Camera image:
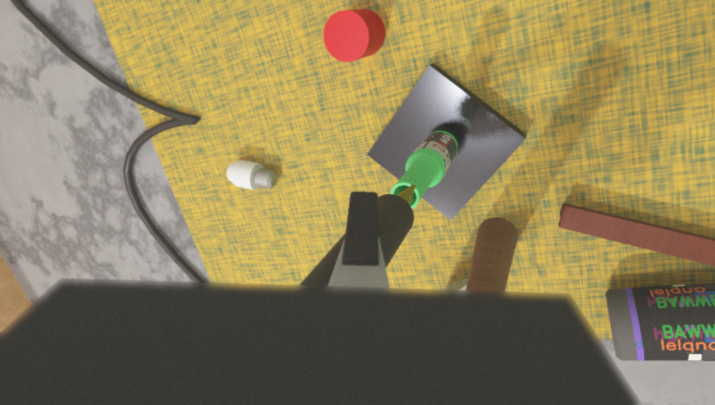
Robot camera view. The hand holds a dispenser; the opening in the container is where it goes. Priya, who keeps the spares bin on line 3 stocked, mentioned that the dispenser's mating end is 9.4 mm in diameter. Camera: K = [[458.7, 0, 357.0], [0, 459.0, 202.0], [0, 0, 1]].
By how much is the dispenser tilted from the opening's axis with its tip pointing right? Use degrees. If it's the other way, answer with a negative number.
0

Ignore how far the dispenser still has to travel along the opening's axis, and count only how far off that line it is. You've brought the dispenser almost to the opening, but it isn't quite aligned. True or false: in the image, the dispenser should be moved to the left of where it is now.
True

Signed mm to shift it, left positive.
5.3 mm

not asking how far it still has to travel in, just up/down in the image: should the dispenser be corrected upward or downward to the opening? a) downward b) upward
a

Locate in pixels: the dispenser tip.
(413, 186)

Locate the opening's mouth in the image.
(404, 196)

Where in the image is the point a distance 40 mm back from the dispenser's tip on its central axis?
(383, 226)

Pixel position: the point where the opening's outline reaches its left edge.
(393, 194)

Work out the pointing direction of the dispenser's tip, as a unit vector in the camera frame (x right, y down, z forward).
[0.37, -0.38, 0.85]

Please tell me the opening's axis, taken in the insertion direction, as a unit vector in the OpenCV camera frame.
[0.36, -0.38, 0.85]

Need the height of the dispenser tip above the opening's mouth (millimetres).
6.9 mm

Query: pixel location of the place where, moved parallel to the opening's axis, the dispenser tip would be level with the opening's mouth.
(417, 180)

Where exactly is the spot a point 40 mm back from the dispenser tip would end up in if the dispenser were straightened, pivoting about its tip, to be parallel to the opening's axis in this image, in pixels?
(384, 226)

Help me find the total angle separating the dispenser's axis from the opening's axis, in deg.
1°
